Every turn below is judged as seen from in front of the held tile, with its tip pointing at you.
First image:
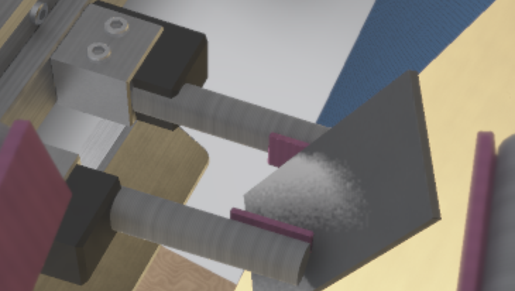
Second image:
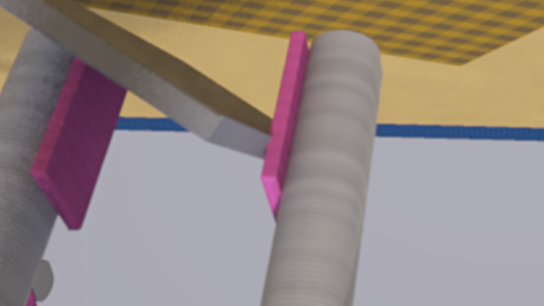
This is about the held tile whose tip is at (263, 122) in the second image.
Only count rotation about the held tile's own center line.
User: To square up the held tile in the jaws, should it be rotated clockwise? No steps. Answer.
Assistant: Yes
